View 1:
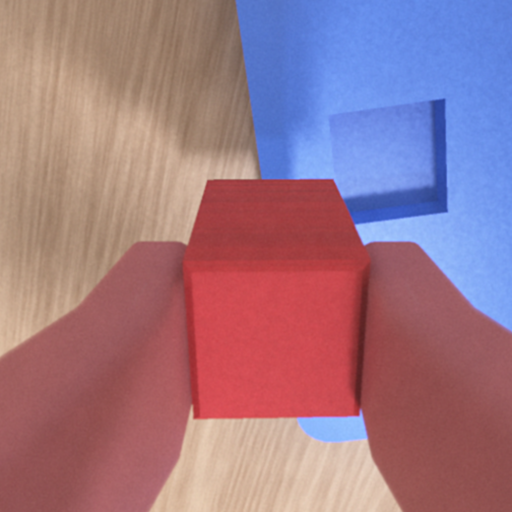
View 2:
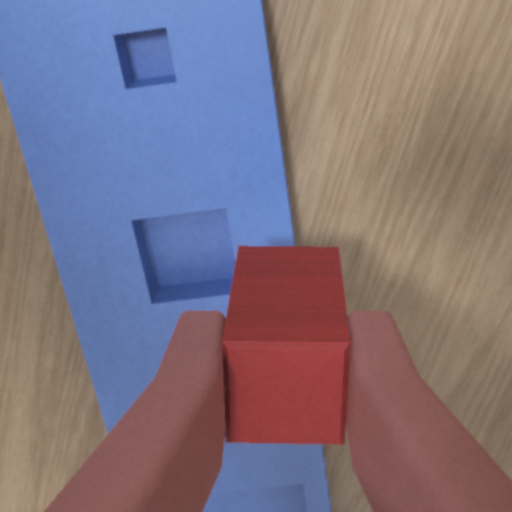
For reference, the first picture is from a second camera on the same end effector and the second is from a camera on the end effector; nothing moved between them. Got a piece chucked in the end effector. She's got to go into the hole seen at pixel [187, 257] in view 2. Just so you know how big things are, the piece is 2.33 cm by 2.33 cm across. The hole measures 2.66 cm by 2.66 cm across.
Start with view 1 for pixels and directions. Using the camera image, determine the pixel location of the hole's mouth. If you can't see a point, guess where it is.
[390, 165]

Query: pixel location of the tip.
[270, 238]

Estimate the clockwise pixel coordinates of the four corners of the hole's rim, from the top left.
[328, 115], [445, 98], [447, 212], [339, 226]

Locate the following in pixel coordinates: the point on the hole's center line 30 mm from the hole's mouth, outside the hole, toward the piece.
[414, 196]

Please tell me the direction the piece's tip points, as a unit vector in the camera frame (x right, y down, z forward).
[-0.03, -0.44, 0.90]

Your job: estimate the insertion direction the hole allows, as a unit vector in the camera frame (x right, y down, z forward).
[0.00, -0.44, 0.90]

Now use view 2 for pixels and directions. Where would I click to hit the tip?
[288, 288]

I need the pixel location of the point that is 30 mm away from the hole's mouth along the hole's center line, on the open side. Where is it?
[175, 307]

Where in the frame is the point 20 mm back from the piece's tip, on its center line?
[287, 329]

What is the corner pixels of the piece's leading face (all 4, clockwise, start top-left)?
[243, 248], [333, 249], [330, 327], [245, 326]

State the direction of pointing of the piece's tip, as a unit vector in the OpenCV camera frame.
[0.03, -0.48, 0.88]

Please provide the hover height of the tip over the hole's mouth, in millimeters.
34 mm

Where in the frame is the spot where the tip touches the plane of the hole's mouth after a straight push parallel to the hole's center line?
[286, 234]

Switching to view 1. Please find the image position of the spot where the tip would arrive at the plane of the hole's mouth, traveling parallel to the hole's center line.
[271, 195]

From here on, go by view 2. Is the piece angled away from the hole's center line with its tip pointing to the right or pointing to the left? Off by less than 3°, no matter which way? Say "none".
none

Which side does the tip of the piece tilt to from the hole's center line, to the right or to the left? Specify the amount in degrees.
Right, 1°

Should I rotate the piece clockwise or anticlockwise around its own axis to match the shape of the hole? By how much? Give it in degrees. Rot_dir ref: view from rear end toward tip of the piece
Anticlockwise, 8°

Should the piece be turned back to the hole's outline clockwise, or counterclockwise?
counterclockwise

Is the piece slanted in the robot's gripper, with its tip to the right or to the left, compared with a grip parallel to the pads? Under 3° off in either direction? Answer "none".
none

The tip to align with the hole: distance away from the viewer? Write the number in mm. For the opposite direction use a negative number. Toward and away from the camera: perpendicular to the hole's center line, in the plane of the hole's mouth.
+11

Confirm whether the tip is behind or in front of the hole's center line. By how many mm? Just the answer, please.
In front, 11 mm
